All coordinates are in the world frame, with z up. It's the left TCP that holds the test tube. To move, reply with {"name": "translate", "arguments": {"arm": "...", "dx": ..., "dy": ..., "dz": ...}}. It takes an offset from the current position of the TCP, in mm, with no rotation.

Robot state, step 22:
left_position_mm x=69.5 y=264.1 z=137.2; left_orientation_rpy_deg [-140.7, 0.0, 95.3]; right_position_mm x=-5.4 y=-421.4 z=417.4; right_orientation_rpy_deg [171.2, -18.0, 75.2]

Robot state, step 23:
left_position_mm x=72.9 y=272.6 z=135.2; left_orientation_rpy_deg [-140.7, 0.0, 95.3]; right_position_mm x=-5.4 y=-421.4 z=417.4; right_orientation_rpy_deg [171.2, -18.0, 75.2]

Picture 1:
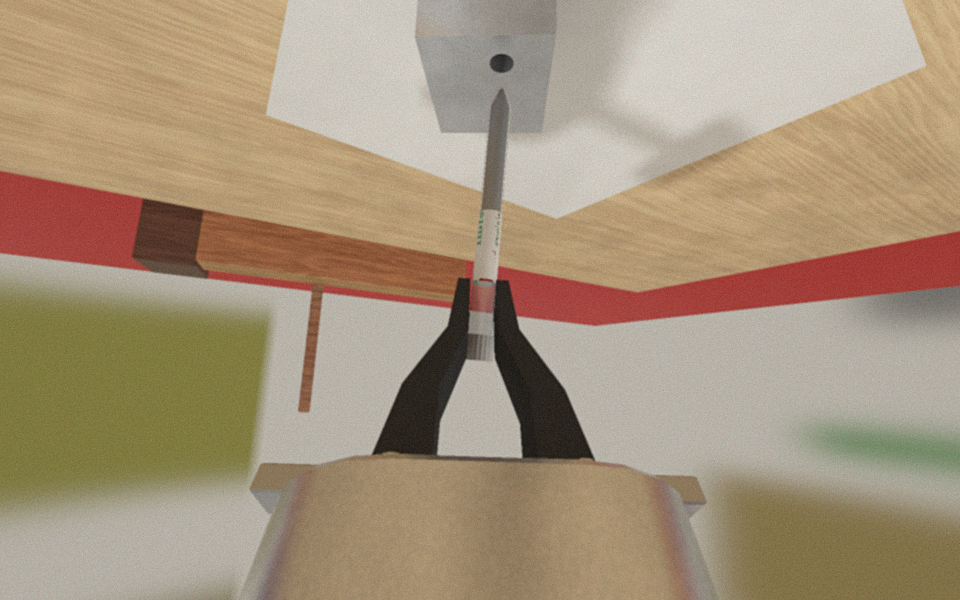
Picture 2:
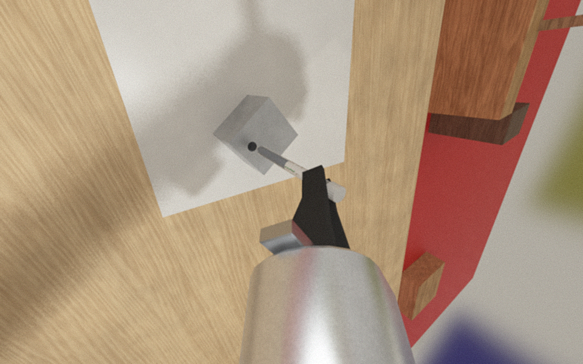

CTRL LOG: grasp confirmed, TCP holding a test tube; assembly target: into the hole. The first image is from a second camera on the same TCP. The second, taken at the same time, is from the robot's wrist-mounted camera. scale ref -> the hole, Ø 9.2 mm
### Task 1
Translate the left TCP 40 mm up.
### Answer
{"name": "translate", "arguments": {"arm": "left", "dx": 0.0, "dy": 0.0, "dz": 40.0}}

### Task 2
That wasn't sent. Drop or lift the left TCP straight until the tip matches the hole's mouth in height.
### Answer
{"name": "translate", "arguments": {"arm": "left", "dx": 0.0, "dy": 0.0, "dz": -9.9}}

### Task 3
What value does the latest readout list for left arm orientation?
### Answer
[-140.7, 0.0, 95.3]
